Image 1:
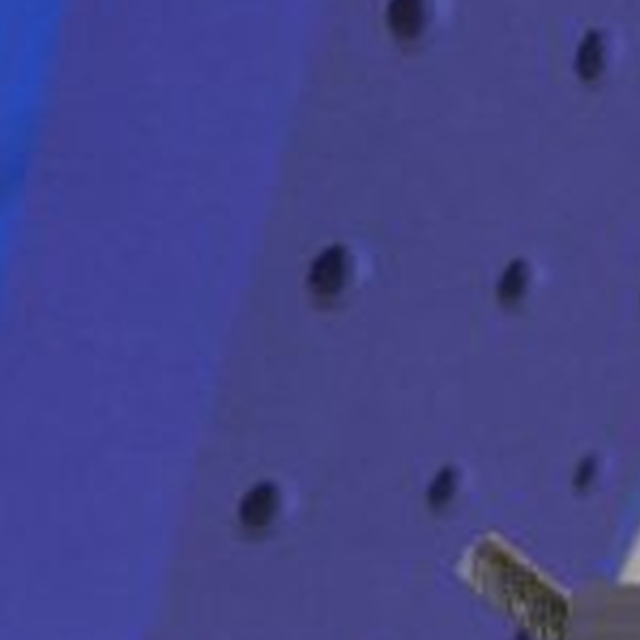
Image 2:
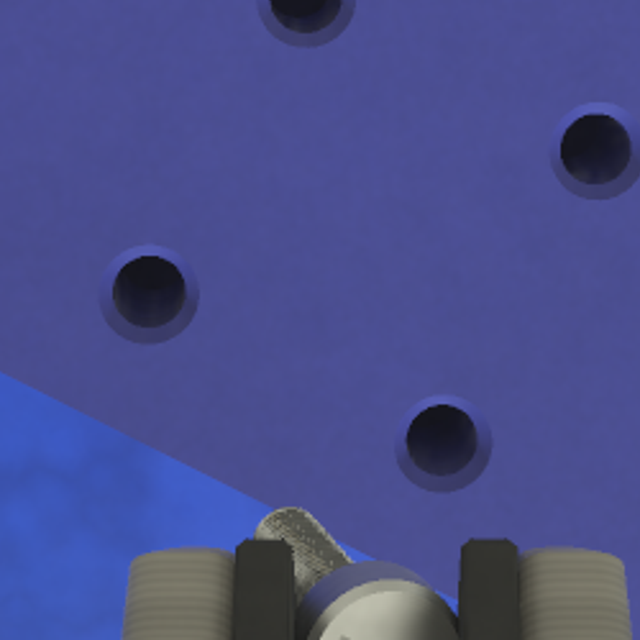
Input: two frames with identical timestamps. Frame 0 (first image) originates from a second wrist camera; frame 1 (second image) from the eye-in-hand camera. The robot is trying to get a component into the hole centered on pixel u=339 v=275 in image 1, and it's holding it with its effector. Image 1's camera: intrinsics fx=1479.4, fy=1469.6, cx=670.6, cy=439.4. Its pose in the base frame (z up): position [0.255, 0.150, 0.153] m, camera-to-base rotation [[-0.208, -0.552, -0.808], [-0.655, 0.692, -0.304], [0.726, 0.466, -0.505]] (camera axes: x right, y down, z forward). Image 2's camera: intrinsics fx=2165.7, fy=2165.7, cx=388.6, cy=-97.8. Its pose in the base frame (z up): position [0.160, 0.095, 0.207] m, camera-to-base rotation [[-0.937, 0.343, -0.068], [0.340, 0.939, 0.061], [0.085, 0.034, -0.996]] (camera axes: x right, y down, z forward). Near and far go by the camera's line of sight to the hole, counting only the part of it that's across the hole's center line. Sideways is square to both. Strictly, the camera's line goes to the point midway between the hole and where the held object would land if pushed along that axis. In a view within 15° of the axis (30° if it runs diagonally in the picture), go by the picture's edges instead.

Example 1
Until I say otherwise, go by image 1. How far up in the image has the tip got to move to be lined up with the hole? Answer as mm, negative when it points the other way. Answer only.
11
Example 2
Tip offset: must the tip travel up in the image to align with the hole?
yes
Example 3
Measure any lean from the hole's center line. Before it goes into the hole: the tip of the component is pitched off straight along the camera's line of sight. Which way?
Toward the lens
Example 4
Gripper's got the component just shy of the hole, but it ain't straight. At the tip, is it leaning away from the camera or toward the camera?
Toward
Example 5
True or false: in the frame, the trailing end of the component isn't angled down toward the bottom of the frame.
False
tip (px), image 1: (477, 554)
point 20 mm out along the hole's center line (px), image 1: (508, 387)
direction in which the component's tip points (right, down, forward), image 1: [-0.75, -0.55, 0.35]
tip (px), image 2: (287, 543)
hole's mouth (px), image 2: (149, 294)
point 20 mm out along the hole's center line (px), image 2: (139, 372)
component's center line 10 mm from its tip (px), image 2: (328, 596)
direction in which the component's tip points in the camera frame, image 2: [-0.25, 0.03, 0.97]
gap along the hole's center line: 25 mm
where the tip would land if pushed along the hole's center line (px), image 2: (272, 415)
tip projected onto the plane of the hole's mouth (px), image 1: (269, 396)
